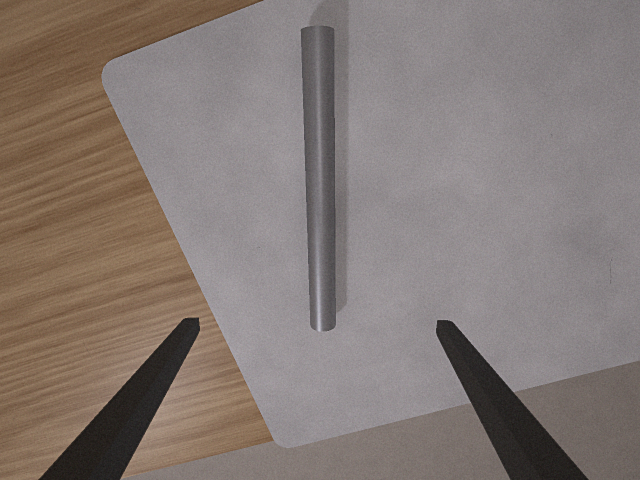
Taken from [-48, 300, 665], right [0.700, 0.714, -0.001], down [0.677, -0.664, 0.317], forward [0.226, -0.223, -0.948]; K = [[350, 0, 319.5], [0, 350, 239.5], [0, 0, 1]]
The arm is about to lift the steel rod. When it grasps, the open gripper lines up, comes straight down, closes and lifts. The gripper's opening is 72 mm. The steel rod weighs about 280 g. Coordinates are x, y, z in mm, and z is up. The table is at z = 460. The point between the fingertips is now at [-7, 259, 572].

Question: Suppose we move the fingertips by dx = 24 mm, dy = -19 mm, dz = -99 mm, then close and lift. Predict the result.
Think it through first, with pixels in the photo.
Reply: Open fingertips: [263, 277] and [384, 279]
Their height above the table: 14 mm
Way in: clear.
The fingers overlap it by 3 mm from their tips.
They meet a corner or a slope.
That's too steep for friction to hold.
Answer: It slips out of the fingers as they lift.
